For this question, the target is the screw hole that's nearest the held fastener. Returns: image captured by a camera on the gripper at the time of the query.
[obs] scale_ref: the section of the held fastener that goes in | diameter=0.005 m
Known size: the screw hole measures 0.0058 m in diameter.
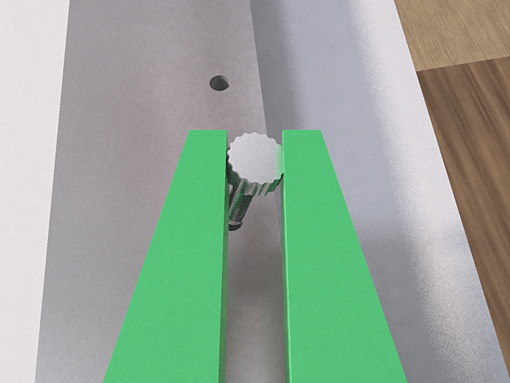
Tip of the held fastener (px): (232, 215)
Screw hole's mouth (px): (231, 220)
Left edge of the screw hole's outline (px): (219, 221)
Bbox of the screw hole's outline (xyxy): [219, 210, 243, 231]
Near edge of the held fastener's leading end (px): (233, 225)
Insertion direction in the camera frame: [0.00, 0.53, 0.85]
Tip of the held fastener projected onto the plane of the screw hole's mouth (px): (233, 235)
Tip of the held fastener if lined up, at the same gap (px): (230, 199)
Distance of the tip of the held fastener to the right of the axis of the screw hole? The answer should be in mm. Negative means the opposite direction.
0
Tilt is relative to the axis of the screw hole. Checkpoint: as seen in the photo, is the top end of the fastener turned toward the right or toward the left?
right
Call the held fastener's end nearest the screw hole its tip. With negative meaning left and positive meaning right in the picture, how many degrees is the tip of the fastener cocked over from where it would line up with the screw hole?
-13°
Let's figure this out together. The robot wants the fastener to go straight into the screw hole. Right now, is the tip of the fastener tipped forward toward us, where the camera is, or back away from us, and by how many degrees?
Back away from us, 2 degrees.
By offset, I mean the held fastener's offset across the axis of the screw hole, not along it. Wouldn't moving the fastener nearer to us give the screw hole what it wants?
No
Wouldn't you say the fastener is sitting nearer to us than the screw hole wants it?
Yes
